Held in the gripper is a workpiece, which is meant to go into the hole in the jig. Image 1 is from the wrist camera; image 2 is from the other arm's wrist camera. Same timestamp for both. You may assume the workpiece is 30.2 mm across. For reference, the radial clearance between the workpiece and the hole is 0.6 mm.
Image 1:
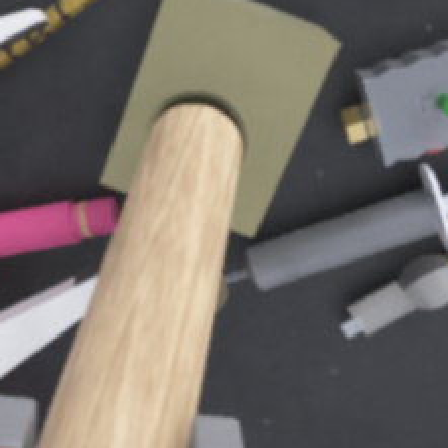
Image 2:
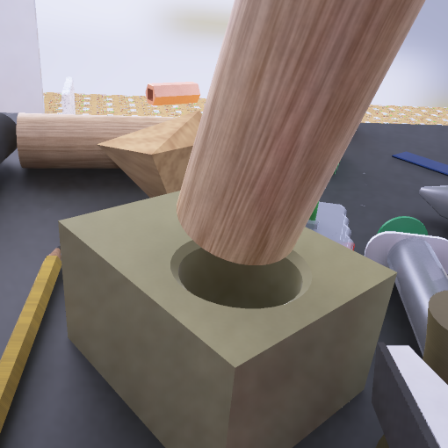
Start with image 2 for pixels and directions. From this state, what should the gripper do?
Tilt the workpiece's rear end 12.6° left and 14.1° to the far side, pivoting on its tip. Move the workpiece 2 mm right and 1 mm to the near side. Then push it straight in.
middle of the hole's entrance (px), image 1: [195, 142]
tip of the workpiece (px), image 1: [195, 145]
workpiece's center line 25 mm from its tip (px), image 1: [183, 192]
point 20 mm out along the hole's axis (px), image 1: [194, 160]
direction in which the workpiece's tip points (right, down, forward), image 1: [0.18, -0.63, 0.76]
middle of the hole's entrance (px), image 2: [241, 266]
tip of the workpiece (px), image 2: [237, 218]
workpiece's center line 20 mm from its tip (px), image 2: [265, 150]
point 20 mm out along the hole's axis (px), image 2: [249, 192]
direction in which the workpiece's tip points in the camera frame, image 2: [-0.29, 0.71, 0.65]
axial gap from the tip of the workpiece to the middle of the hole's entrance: 12 mm
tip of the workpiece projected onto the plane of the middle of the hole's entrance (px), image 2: [233, 262]
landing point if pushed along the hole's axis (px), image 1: [196, 135]

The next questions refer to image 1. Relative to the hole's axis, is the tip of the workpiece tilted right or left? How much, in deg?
6.8° right

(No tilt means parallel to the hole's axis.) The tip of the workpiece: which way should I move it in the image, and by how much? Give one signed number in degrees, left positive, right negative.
6.8°
